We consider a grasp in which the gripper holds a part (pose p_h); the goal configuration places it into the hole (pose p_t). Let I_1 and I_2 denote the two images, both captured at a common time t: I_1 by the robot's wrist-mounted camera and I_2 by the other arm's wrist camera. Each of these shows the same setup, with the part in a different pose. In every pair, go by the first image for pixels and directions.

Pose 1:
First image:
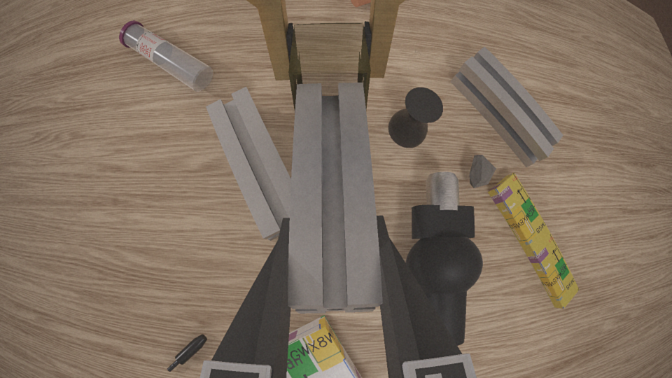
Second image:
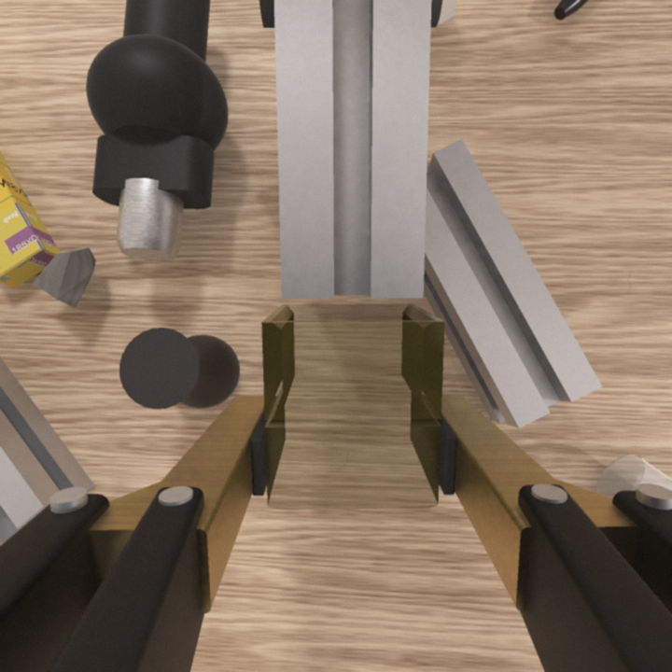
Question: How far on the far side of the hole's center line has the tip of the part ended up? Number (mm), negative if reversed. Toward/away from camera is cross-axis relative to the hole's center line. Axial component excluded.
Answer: 0

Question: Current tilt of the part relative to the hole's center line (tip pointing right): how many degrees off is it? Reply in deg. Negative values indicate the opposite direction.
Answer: 0

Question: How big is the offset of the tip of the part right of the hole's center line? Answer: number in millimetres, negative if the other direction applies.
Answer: 0

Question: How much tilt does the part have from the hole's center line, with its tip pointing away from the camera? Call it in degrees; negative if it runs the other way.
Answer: 0

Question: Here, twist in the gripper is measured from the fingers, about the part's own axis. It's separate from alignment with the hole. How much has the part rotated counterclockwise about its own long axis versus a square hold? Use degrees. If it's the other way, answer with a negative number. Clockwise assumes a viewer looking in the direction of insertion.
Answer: 0

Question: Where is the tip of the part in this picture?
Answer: (330, 105)

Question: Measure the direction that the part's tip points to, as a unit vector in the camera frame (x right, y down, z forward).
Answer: [-0.03, -0.89, 0.45]

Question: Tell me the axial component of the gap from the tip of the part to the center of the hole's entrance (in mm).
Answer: 4

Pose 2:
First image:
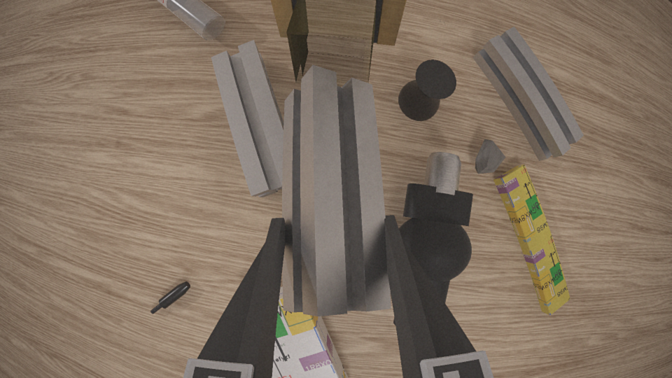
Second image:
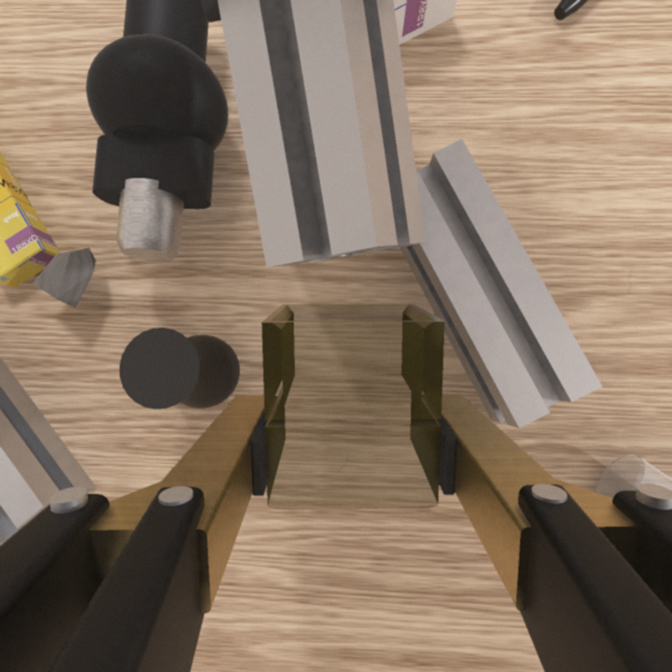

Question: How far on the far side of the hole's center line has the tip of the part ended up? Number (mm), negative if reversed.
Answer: 6

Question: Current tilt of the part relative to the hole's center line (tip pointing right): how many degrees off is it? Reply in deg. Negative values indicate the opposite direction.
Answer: -9

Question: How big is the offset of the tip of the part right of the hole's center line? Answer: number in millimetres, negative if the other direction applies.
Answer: 1

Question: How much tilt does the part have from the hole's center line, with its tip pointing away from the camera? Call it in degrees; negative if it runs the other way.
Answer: 0

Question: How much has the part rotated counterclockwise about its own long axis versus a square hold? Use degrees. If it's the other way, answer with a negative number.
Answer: -30

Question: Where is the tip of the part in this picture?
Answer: (327, 92)

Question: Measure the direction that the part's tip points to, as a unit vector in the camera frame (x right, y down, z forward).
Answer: [-0.04, -0.96, 0.29]

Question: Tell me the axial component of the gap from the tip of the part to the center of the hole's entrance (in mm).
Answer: 14

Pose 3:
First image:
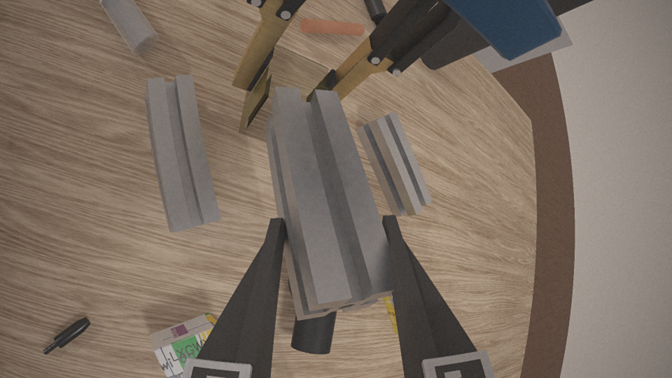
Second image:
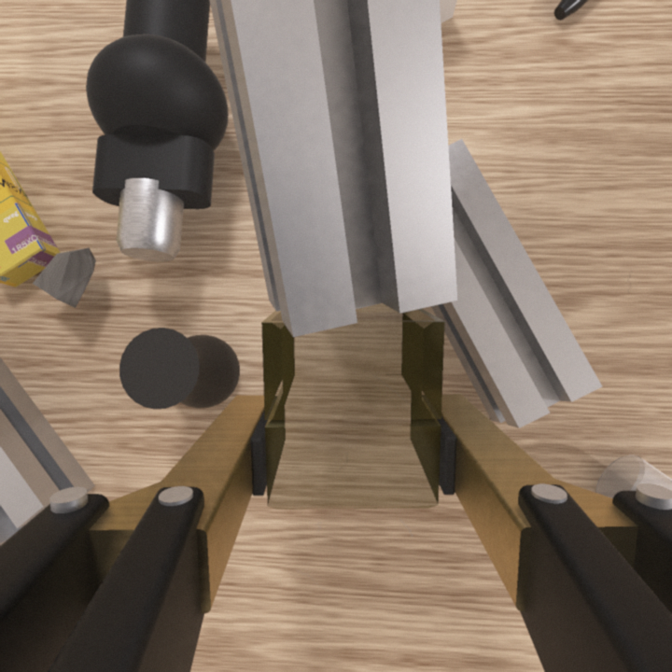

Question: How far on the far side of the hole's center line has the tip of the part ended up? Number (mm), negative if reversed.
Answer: -18

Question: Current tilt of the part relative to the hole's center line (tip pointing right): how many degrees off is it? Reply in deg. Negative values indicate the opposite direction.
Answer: -11

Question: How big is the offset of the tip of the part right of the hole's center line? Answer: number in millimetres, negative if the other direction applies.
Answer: 9

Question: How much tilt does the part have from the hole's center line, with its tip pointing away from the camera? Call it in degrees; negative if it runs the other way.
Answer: 5

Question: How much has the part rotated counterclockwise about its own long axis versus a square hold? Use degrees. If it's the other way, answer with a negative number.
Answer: -19

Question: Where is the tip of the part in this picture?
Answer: (299, 111)

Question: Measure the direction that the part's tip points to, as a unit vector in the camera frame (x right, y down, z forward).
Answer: [-0.23, -0.85, 0.48]

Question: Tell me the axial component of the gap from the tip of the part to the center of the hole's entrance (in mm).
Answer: 4

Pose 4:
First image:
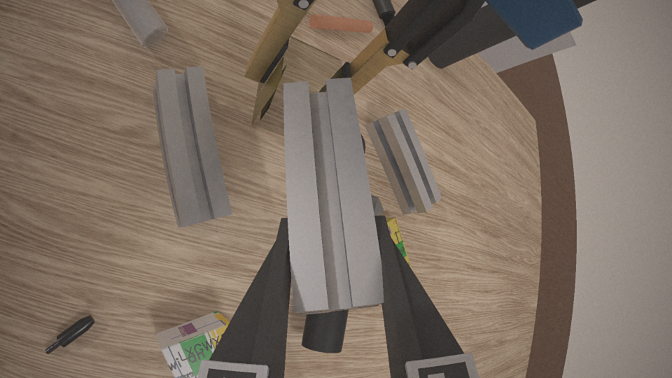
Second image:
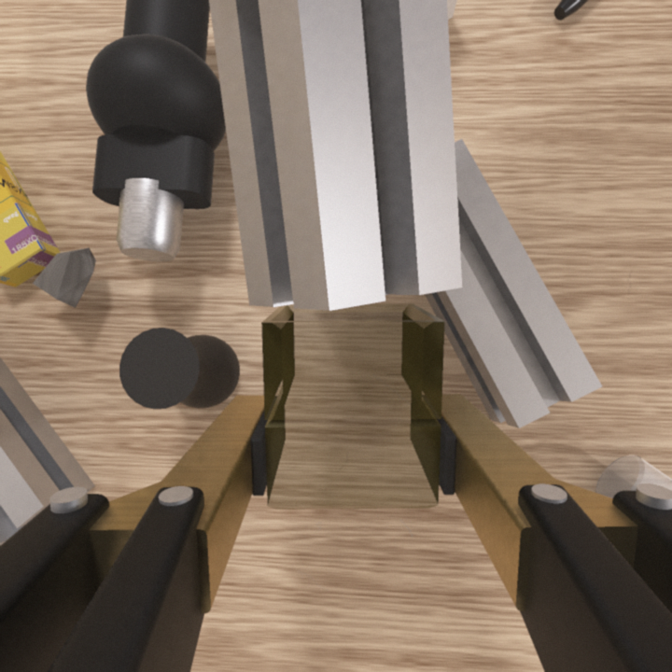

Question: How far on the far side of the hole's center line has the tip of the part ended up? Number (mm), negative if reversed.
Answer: -19

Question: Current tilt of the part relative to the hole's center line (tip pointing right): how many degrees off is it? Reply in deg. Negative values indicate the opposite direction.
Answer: -5

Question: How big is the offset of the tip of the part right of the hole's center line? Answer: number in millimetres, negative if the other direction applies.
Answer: 11

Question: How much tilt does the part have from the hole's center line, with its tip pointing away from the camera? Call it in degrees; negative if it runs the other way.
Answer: -3

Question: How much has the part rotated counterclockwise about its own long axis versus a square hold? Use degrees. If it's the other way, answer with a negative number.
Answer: 0

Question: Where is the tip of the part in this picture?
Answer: (318, 101)

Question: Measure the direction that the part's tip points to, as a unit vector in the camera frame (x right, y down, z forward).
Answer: [-0.10, -0.91, 0.40]

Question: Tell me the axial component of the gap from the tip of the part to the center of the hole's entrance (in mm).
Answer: 5
